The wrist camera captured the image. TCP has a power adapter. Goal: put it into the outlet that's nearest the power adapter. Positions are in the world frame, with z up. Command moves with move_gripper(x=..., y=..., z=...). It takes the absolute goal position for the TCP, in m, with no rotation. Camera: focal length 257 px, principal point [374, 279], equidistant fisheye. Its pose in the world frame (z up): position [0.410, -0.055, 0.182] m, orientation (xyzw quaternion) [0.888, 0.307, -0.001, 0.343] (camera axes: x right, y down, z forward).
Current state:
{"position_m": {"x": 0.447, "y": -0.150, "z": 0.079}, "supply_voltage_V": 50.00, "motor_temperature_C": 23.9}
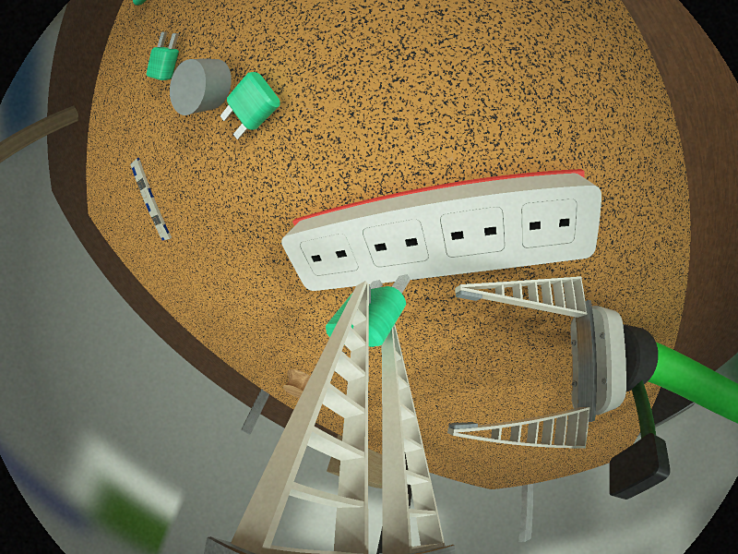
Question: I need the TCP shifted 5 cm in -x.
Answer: move_gripper(x=0.397, y=-0.150, z=0.079)
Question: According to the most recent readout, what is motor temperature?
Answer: 23.9 C
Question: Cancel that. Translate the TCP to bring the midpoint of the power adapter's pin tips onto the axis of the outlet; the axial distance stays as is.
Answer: move_gripper(x=0.440, y=-0.142, z=0.079)
